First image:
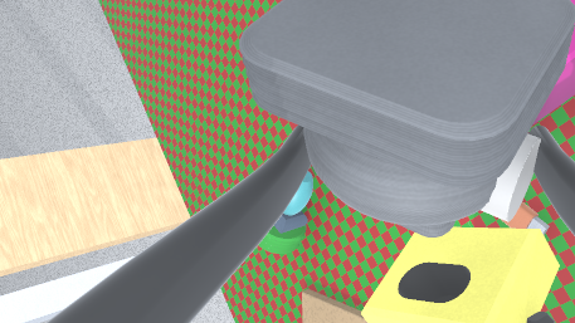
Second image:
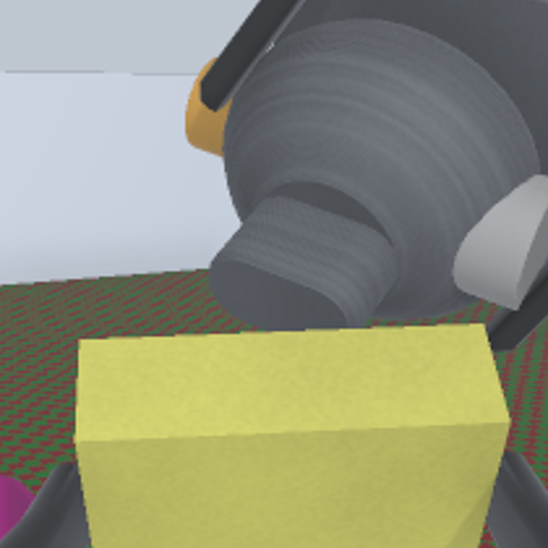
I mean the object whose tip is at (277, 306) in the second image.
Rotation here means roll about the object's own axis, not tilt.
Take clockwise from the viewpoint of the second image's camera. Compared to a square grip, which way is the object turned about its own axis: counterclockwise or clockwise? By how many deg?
Counterclockwise, 28.2°

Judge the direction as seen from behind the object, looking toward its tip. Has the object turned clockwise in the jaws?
Yes

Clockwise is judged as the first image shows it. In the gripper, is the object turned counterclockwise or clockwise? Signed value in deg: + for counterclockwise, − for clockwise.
-28.2

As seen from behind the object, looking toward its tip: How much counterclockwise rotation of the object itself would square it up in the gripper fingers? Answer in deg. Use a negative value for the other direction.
28.2
